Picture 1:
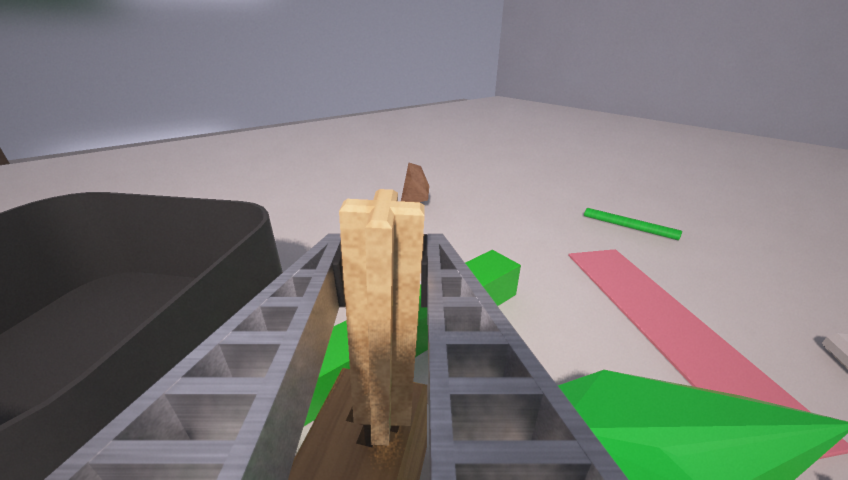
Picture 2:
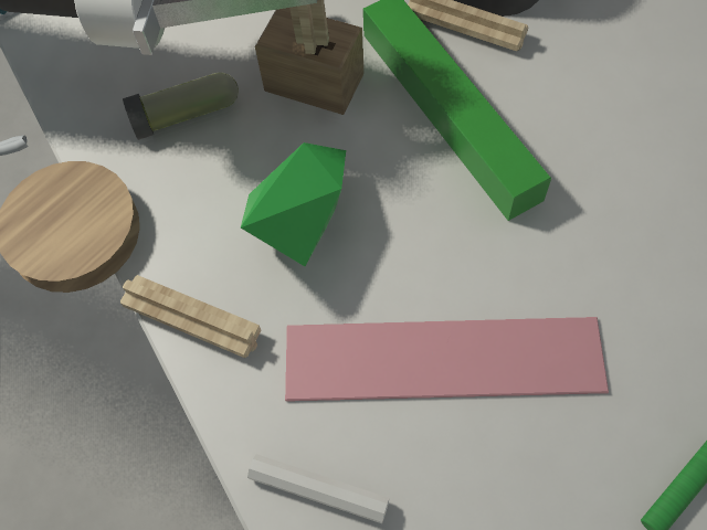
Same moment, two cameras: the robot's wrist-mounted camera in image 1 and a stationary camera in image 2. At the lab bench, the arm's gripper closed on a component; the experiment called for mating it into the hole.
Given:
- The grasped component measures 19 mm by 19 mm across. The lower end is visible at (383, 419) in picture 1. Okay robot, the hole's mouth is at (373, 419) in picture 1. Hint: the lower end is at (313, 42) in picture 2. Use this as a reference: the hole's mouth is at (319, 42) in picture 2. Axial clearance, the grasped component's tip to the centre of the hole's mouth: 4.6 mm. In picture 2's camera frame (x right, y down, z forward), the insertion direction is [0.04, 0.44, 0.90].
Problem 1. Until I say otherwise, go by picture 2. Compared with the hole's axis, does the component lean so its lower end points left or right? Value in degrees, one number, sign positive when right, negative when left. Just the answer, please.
1
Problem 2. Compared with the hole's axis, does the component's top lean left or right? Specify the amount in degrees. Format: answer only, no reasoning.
left, 1°
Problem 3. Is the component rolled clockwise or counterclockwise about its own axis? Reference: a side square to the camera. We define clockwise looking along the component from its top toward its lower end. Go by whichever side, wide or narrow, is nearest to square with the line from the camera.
clockwise
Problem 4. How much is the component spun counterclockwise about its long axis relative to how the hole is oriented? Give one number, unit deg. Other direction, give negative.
13
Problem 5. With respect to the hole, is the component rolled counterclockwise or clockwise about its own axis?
counterclockwise
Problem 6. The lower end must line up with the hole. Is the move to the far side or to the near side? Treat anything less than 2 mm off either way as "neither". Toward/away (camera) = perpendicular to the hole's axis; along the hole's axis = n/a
far side
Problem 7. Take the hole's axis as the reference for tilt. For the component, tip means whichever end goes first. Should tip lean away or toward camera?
toward
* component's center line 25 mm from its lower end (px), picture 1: (383, 370)
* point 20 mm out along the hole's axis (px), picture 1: (369, 382)
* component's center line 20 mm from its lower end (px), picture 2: (309, 20)
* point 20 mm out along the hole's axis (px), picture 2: (316, 19)
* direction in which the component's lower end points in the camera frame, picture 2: [0.06, 0.39, 0.92]
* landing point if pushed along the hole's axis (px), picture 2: (313, 47)
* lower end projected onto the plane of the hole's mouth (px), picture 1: (383, 427)
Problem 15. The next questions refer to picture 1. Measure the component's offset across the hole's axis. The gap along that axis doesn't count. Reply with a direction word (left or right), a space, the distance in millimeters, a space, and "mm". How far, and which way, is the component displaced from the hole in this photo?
right 3.1 mm
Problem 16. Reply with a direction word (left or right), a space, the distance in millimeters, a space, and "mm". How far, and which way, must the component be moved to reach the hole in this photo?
left 3.1 mm
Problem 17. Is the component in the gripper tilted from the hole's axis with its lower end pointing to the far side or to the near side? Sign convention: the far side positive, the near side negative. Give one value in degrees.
1
